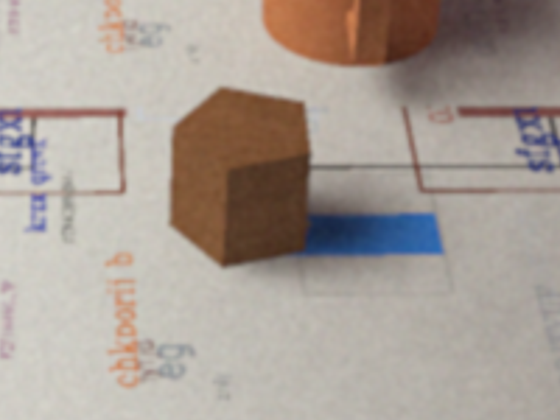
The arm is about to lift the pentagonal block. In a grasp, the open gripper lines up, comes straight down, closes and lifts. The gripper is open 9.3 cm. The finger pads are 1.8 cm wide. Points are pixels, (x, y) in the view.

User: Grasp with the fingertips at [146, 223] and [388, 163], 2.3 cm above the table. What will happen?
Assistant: It's held firmly, and lifts cleanly.
